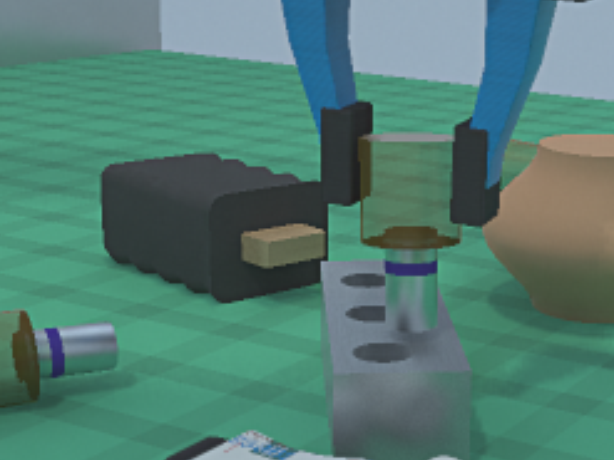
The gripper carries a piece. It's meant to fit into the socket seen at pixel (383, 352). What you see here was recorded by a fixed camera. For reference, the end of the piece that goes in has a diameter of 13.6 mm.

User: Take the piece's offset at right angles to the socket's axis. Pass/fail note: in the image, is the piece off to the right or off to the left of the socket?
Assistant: Off to the right

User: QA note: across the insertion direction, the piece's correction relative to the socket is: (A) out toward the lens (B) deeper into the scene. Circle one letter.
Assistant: A

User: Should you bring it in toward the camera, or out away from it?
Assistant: In toward the camera

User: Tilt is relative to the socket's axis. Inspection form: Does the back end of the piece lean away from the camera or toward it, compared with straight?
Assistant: The back end leans 5° away from the camera.

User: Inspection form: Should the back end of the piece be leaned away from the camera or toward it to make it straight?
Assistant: The back end should be leaned 5° toward the camera.

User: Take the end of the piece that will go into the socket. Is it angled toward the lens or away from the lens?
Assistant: Toward the lens
